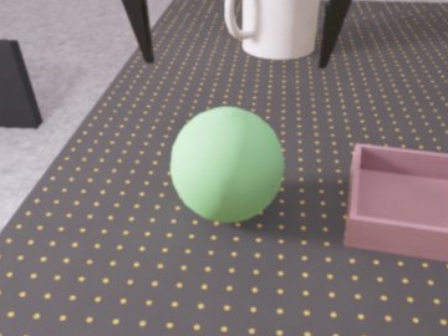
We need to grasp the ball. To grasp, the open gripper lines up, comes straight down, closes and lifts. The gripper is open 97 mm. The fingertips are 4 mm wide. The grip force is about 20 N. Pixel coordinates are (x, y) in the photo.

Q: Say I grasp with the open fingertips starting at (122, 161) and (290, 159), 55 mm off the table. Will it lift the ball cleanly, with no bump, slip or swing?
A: No.
